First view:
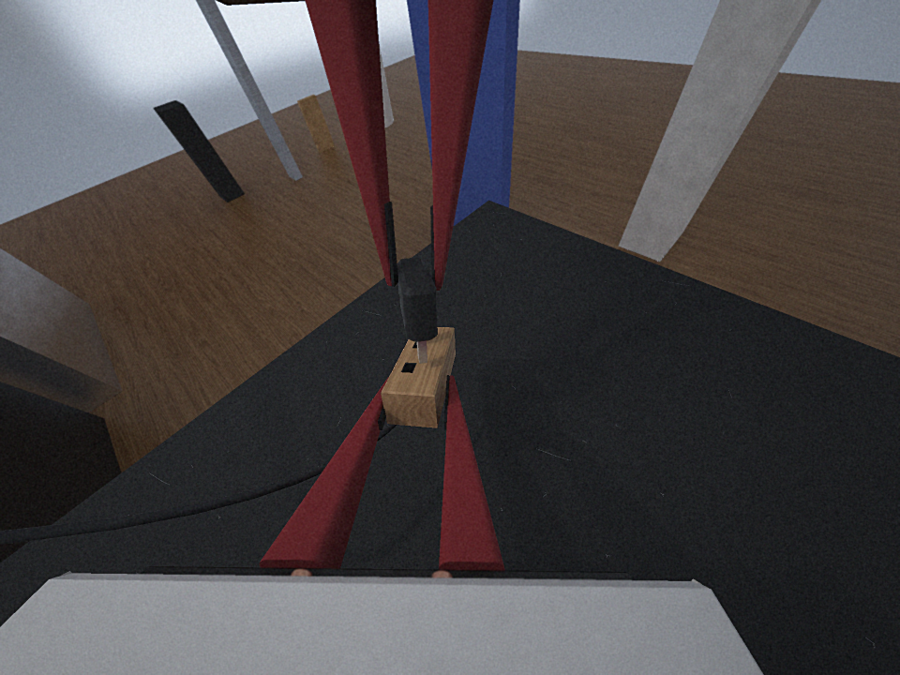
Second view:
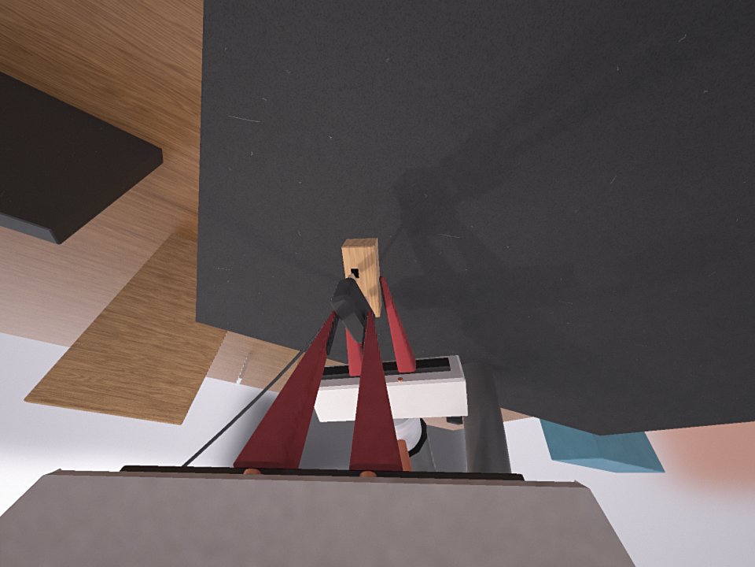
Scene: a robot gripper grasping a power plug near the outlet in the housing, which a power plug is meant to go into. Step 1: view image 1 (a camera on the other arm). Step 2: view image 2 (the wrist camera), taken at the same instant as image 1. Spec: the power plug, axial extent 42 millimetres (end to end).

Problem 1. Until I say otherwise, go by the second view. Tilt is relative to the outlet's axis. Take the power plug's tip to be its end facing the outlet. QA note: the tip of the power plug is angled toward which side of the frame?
Left
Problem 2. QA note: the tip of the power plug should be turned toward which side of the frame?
Right
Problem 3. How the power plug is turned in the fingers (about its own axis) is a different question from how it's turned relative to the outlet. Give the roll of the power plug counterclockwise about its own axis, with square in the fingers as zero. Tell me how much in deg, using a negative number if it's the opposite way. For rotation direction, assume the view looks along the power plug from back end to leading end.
24
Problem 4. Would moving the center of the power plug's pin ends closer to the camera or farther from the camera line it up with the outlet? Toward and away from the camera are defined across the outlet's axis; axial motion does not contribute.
Farther
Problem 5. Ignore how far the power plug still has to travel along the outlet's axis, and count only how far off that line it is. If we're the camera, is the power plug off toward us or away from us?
toward us
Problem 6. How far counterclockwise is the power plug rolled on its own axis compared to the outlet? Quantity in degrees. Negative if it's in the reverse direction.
21
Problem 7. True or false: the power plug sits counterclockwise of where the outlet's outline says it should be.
True.
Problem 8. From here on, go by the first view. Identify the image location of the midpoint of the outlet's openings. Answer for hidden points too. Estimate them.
(414, 355)
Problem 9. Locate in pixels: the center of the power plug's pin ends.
(419, 347)
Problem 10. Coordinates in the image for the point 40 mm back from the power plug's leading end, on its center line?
(414, 274)
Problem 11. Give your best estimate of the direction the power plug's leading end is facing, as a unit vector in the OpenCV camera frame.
[0.00, 0.83, 0.56]
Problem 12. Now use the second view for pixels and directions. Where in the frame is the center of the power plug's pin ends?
(359, 288)
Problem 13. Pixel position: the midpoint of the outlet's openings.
(356, 286)
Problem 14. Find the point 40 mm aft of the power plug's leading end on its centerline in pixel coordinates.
(352, 320)
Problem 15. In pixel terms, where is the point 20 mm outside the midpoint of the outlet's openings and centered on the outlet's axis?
(351, 298)
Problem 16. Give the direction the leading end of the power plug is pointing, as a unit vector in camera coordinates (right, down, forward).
[0.05, -0.49, 0.87]
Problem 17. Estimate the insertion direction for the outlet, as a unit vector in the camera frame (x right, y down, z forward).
[0.10, -0.45, 0.89]
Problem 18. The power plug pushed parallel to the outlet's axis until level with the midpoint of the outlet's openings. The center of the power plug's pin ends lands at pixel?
(360, 285)
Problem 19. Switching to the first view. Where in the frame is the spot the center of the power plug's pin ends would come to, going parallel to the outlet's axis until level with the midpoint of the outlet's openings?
(420, 355)
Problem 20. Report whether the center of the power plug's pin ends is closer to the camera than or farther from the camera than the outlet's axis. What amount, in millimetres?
Closer, 0.7 mm
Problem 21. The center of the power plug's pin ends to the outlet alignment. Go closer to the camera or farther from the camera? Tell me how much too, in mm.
Farther, 0.7 mm
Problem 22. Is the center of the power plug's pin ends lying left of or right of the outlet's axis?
Right
